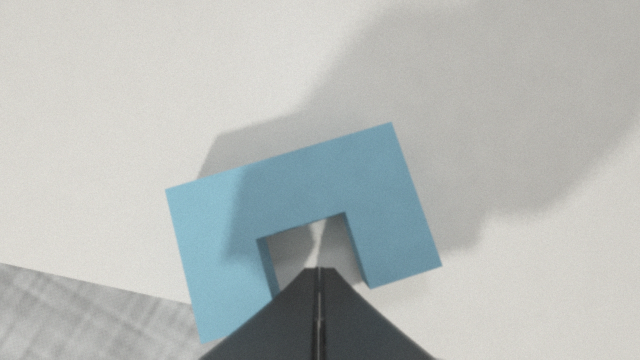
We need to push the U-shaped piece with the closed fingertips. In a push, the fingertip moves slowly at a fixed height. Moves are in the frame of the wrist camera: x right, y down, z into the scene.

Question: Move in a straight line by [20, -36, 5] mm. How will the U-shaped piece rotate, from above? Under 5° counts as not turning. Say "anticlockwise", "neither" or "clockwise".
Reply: anticlockwise
